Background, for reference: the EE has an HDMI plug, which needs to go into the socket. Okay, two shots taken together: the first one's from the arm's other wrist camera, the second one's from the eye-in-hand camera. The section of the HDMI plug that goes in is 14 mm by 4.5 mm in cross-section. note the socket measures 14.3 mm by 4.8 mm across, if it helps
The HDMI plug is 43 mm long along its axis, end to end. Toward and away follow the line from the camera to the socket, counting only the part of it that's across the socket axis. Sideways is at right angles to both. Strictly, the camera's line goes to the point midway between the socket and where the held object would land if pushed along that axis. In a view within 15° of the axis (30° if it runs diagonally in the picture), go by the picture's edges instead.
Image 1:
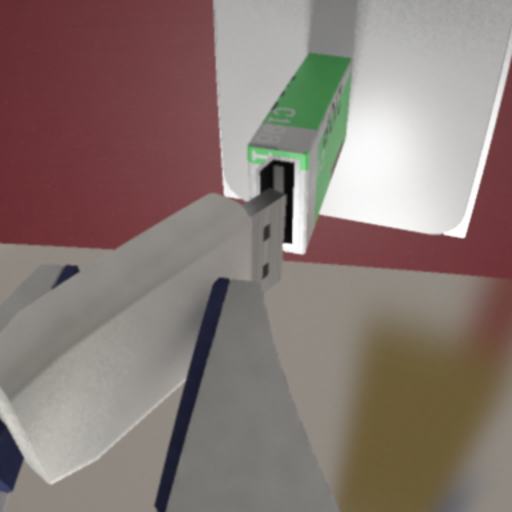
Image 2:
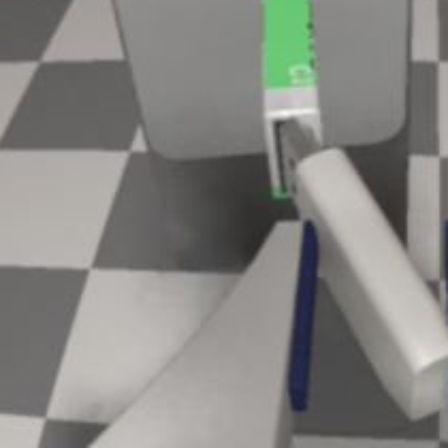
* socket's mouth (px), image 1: [277, 203]
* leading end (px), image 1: [271, 232]
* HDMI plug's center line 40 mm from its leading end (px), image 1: [36, 410]
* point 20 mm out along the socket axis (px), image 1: [229, 306]
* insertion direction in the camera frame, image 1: [0.20, -0.70, 0.68]
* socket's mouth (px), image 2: [295, 156]
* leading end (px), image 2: [295, 151]
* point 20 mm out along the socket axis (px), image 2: [301, 254]
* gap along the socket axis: 2 mm
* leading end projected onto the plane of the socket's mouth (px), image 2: [295, 140]
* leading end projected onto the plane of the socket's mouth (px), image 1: [276, 222]
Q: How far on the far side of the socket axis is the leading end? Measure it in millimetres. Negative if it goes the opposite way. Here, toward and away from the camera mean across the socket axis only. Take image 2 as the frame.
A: -3
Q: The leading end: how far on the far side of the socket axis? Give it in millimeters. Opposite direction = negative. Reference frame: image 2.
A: -3
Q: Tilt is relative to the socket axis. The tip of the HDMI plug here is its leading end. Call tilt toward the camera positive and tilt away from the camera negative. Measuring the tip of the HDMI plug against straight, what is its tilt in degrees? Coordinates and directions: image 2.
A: +7°
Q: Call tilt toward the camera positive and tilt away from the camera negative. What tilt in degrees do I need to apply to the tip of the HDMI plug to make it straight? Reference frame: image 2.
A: -7°
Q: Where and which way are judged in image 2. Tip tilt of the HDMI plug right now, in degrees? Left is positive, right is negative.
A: +21°
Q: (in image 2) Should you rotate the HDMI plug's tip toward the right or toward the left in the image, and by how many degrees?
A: Toward the right, 21°
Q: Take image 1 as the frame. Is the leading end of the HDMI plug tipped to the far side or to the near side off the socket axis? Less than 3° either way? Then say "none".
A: none
